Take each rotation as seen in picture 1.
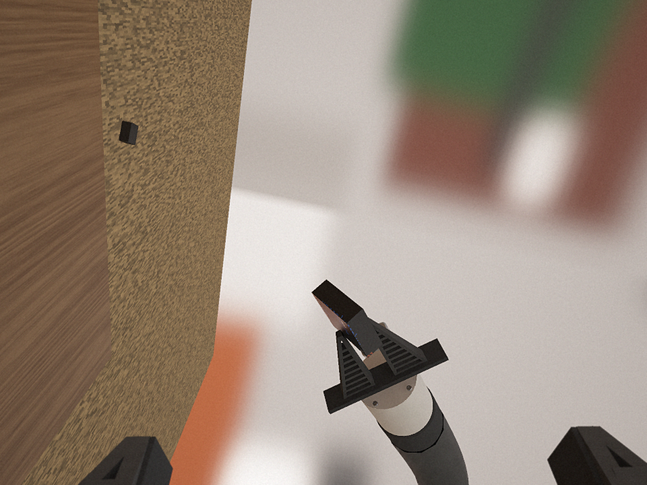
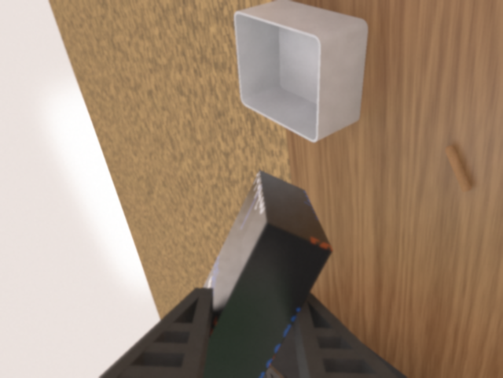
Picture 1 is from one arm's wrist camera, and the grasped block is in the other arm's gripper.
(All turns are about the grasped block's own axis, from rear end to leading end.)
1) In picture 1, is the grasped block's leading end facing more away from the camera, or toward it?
Toward
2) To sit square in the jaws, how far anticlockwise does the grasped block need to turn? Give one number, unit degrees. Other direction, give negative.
-23
